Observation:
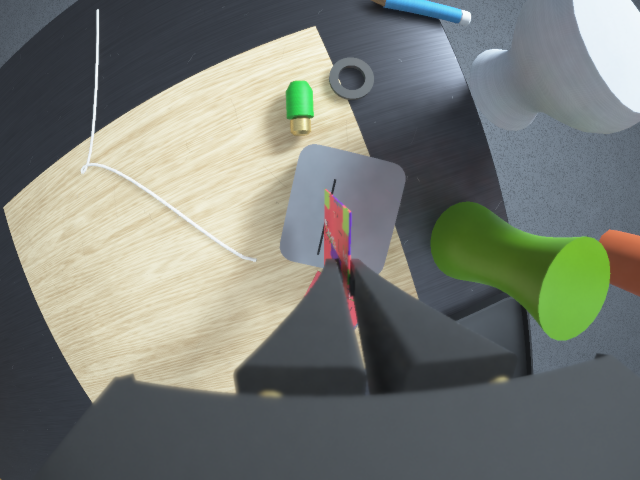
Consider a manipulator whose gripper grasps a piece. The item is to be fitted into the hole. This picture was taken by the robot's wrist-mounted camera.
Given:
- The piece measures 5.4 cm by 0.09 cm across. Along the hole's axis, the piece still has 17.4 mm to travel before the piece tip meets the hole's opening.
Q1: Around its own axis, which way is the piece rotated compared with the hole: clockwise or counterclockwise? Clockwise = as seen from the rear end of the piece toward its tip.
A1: Counterclockwise
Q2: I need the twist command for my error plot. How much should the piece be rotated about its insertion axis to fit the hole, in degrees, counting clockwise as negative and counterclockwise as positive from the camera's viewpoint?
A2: -13°
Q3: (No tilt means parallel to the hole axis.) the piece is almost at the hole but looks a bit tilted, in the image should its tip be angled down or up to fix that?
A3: its tip should be angled down.
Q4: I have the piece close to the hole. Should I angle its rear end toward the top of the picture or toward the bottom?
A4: Top
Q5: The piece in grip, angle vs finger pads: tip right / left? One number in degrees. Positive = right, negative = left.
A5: -5
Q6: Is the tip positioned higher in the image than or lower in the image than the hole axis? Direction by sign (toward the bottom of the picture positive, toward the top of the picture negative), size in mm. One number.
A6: +6.5
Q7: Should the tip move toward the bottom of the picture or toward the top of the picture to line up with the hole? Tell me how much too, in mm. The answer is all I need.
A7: Up, 6.5 mm
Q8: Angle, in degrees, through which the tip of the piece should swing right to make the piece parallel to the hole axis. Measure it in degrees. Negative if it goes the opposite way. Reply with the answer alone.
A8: +5
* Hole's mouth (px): (326, 217)
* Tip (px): (324, 230)
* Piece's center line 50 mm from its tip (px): (335, 253)
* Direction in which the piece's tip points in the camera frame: [-0.09, -0.26, 0.96]
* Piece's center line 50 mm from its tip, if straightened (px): (327, 244)
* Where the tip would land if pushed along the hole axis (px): (324, 226)
